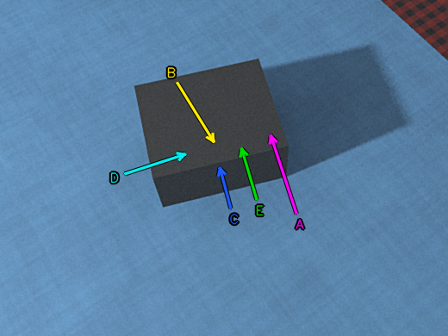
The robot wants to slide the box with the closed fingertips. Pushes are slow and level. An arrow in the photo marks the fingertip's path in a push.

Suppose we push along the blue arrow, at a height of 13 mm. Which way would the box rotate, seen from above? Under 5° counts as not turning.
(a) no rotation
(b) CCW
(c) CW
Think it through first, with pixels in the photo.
The push goes from (230, 207) to (220, 168).
In the photo, it goes mostly up.
The center of mass is at (211, 132). Projected to the push's height, it's at (212, 140).
The push's line passes through the center of mass.
Pushing up, through the center of mass, slides it with almost no turn.
Answer: a
